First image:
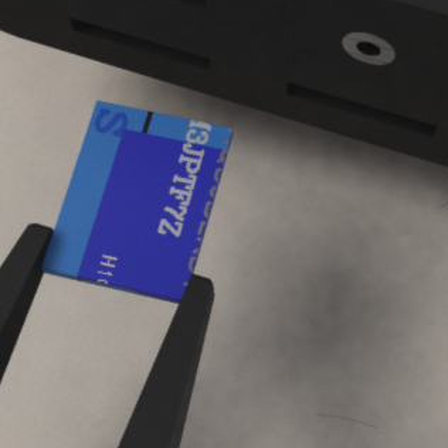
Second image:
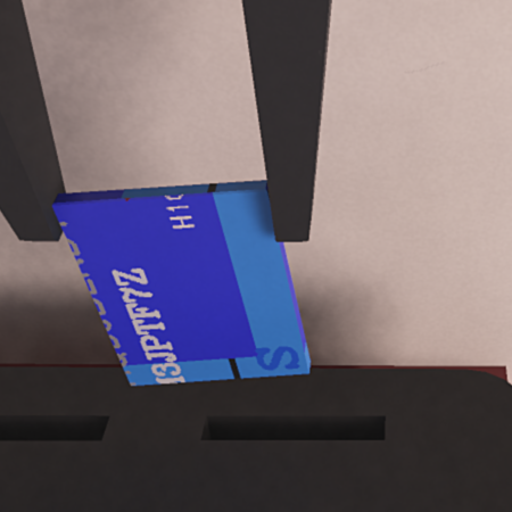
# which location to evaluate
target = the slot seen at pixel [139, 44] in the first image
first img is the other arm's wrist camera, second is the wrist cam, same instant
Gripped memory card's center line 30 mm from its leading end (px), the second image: (165, 204)
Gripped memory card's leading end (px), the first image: (164, 116)
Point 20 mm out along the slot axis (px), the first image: (97, 141)
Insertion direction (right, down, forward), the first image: [0.35, -0.88, 0.32]
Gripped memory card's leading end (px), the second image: (221, 374)
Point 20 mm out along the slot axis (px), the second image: (284, 334)
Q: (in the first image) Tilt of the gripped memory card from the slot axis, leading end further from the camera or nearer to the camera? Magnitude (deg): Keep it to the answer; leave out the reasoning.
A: Further, 1°
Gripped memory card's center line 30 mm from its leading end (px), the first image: (115, 275)
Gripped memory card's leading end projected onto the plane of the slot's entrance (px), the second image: (231, 426)
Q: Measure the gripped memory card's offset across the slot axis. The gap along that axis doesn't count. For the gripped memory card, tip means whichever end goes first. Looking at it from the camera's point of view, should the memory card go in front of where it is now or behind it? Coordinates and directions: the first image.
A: behind
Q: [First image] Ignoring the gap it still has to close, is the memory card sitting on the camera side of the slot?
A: Yes
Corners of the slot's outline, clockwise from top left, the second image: (206, 415), (385, 415), (384, 440), (200, 440)
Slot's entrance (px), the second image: (294, 428)
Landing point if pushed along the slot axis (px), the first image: (189, 59)
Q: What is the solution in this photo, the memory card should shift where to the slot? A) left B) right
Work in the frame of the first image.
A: A
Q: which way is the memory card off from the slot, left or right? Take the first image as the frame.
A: right
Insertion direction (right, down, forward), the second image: [-0.05, 0.79, 0.62]
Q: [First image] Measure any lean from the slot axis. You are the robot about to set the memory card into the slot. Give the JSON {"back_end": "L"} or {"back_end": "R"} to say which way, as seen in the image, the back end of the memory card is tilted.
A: {"back_end": "R"}
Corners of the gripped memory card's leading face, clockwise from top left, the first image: (96, 99), (233, 127), (233, 133), (98, 105)
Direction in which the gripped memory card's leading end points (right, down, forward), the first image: [0.26, -0.91, 0.33]
